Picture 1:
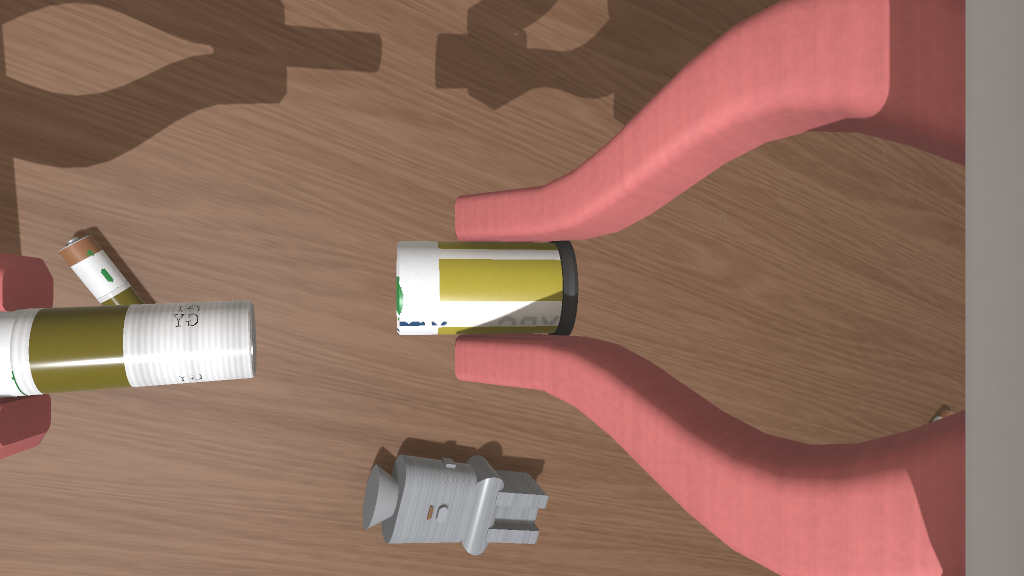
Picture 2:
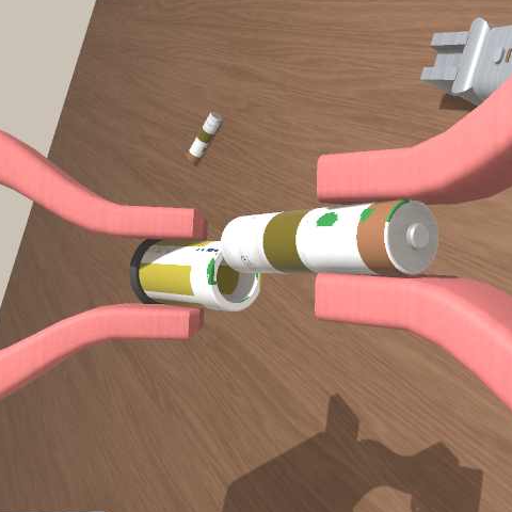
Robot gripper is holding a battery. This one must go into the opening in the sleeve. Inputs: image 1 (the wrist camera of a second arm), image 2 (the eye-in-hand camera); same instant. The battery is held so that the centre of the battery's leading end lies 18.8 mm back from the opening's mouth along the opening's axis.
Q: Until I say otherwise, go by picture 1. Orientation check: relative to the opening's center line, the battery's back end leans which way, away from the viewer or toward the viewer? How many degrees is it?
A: toward, 10 deg
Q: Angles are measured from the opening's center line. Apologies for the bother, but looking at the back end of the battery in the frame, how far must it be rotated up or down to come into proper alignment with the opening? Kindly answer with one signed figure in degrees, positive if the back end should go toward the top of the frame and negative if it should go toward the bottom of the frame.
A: +2°
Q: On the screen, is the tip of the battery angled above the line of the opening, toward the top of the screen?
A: Yes
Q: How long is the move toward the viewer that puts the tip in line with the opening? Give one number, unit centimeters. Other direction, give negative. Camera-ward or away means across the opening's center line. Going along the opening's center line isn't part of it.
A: -1.4
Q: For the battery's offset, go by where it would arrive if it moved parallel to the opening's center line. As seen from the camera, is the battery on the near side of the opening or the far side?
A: near
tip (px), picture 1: (254, 338)
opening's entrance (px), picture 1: (397, 288)
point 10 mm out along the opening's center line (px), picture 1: (334, 288)
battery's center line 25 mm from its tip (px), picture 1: (32, 351)
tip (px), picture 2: (245, 244)
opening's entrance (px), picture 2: (237, 276)
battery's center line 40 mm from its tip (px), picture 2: (394, 237)
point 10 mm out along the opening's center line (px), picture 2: (269, 278)
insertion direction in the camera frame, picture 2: [-0.80, -0.02, 0.60]
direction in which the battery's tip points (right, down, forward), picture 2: [-0.68, 0.03, 0.73]
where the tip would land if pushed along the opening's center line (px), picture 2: (183, 242)
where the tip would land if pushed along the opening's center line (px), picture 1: (395, 336)
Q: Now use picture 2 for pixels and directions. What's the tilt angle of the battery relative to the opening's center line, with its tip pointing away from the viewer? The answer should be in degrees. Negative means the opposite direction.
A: +10
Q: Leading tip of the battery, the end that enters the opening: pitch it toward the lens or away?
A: Toward the lens
